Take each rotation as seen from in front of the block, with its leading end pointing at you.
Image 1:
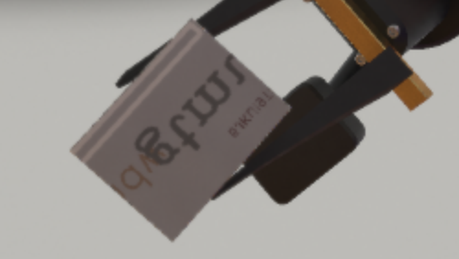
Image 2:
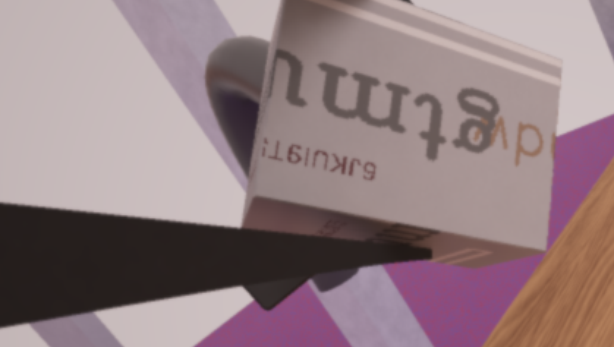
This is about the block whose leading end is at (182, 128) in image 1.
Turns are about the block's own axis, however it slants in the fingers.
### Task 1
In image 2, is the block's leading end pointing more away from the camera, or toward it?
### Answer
Away

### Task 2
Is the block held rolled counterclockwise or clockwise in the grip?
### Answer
Counterclockwise
